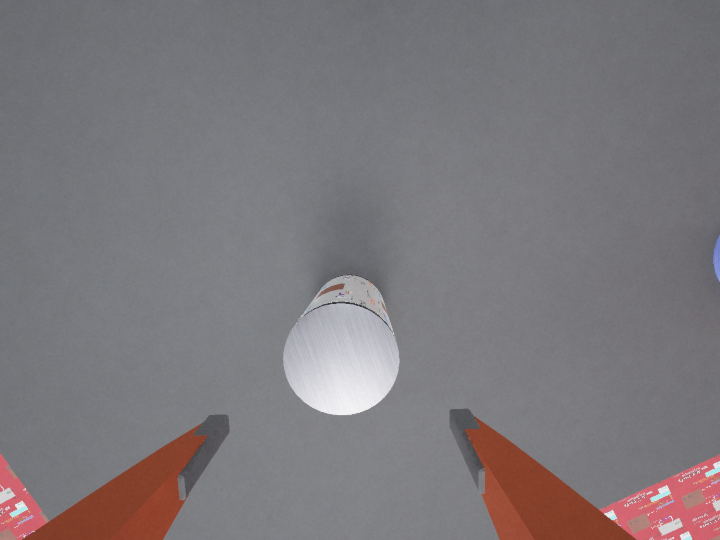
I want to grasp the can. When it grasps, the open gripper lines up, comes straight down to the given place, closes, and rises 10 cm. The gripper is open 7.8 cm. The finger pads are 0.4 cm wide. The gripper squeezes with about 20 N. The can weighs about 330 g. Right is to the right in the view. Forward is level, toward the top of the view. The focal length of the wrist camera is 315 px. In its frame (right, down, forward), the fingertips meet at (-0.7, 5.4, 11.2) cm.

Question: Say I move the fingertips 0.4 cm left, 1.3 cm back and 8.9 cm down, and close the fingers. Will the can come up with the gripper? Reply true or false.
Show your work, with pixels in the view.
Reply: Open fingertips: (282, 358) and (403, 355)
Their height above the table: 9.9 cm
Way in: clear.
The fingers overlap it by 2.3 cm from their tips.
Width at the pads: 6.4 cm
Once gripped, the pads press on it about 10° from head-on.
Weight: about 330 g
Center of mass: (346, 328), 0.8 cm horizontally from the middle of where it's gripped
The pads can hold that.
Answer: true

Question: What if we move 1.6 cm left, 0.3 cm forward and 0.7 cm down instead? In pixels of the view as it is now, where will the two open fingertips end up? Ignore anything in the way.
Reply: (194, 404) and (401, 399)

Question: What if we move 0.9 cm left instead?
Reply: (205, 423) and (424, 418)

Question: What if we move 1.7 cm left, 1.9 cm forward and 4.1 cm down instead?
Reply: (227, 334) and (391, 330)

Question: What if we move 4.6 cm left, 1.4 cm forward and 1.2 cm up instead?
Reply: (65, 404) and (313, 398)
